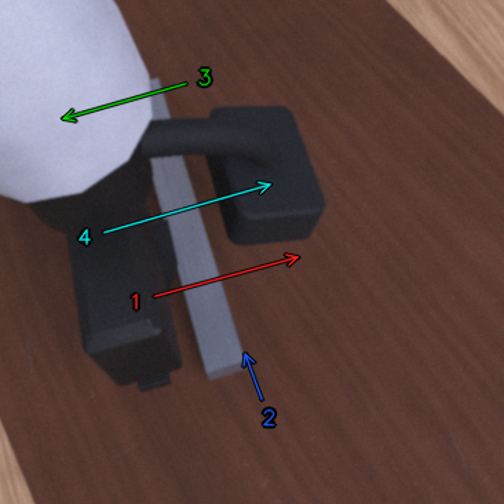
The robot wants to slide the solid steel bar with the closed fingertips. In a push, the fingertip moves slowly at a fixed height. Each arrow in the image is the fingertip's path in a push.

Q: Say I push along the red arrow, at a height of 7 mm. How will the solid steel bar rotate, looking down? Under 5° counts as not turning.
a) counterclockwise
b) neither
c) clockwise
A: a
